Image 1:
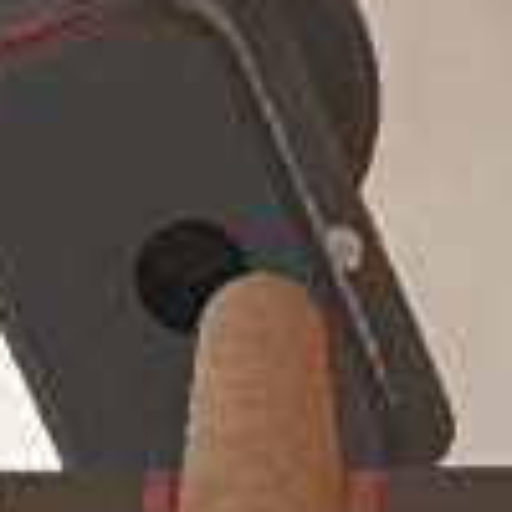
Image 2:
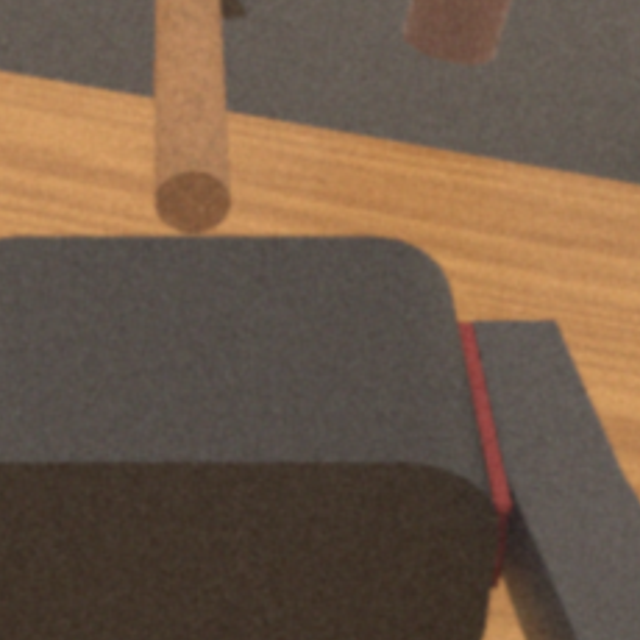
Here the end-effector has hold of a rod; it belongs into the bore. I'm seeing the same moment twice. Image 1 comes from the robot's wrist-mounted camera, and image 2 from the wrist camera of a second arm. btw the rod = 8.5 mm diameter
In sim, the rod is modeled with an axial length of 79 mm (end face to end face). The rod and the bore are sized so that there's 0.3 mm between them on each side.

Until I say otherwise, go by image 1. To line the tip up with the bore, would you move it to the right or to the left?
Left

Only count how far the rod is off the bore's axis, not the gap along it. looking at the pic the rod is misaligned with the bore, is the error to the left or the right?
to the right

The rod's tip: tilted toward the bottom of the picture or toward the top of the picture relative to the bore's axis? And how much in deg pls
0°

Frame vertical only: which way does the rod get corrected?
Toward the bottom

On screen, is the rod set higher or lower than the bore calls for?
higher

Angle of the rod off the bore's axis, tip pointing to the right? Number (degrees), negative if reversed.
1
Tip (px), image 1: (261, 335)
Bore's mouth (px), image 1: (192, 276)
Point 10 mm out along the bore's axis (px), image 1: (191, 297)
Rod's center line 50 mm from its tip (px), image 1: (261, 494)
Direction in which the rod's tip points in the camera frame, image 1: [-0.01, -0.12, 0.99]
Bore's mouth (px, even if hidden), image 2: (182, 362)
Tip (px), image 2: (192, 202)
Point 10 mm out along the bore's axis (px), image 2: (183, 296)
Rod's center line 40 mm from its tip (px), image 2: (188, 23)
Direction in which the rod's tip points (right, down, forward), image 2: [0.02, 0.58, -0.81]
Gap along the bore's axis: 33.0 mm
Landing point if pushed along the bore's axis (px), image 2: (192, 401)
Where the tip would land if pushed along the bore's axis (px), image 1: (252, 263)

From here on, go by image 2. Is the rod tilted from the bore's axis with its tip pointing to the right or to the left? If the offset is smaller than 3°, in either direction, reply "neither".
neither
